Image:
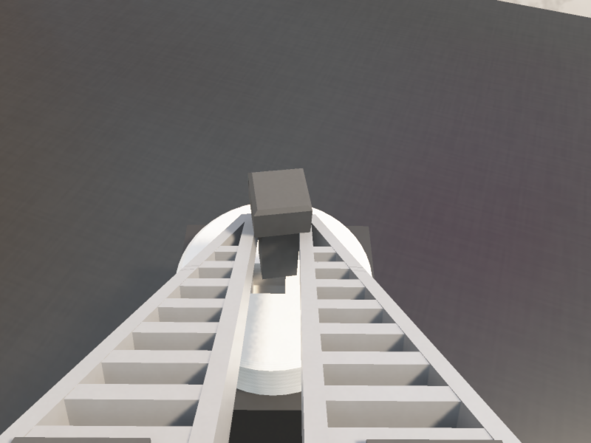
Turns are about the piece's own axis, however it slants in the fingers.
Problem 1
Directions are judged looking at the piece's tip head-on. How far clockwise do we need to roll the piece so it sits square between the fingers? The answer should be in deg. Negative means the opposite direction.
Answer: -9
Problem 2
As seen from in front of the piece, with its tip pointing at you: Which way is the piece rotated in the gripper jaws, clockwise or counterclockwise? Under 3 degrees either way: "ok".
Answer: Clockwise
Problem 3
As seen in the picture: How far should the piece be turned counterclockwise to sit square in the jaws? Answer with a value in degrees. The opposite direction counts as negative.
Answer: -9
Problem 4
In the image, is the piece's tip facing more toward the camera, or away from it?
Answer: Away
